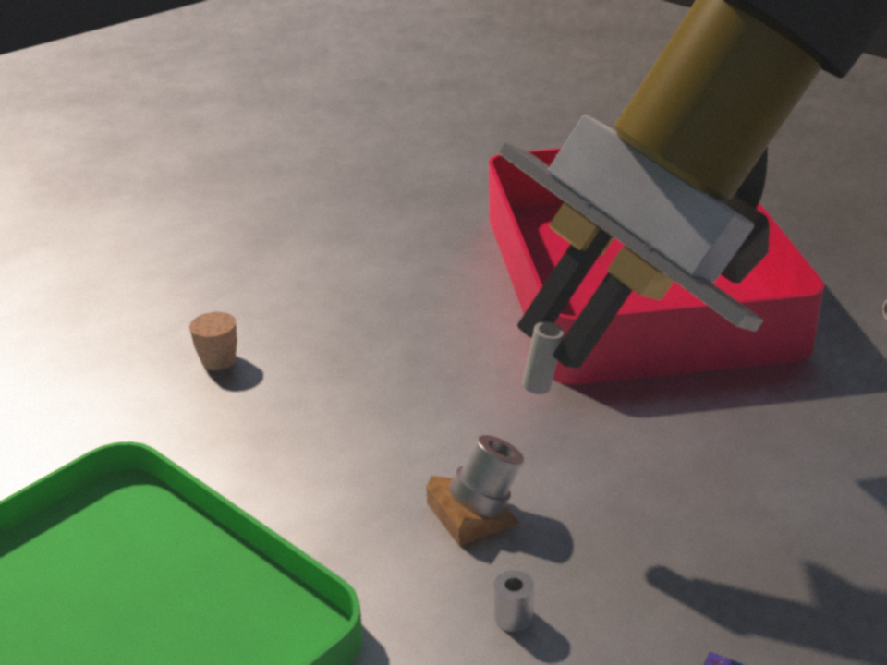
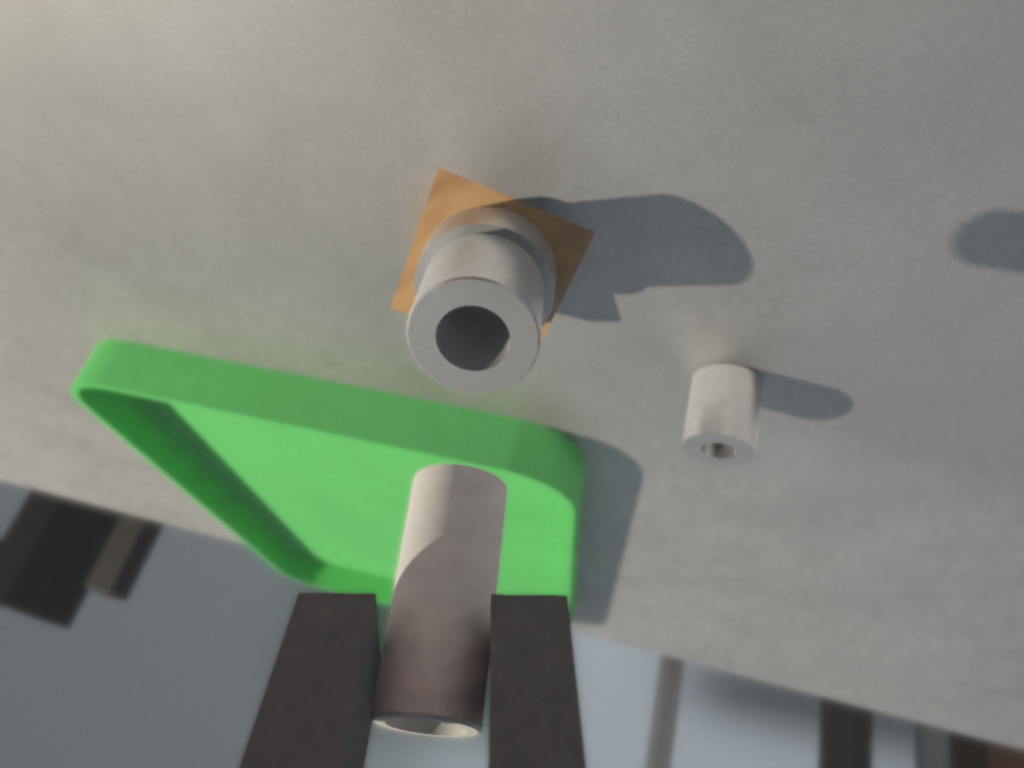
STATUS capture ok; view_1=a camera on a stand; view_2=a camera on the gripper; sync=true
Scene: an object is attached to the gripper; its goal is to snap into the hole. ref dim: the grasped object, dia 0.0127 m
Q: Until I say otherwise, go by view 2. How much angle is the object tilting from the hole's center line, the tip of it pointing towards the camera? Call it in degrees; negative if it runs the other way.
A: 22
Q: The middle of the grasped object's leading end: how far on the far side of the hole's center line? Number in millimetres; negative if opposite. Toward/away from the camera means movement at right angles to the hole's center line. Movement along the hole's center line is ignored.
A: 2
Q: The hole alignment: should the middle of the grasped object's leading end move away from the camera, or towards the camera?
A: towards
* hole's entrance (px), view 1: [501, 448]
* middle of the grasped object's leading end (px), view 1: [536, 385]
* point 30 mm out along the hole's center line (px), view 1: [529, 392]
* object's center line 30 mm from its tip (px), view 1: [549, 330]
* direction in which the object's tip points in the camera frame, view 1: [-0.14, 0.80, 0.58]
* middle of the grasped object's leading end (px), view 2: [460, 486]
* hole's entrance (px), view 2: [472, 339]
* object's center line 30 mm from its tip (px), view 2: [426, 726]
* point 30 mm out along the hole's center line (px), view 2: [448, 446]
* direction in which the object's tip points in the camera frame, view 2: [0.09, -0.82, 0.56]
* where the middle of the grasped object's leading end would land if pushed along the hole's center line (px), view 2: [486, 352]
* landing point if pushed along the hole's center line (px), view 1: [502, 452]
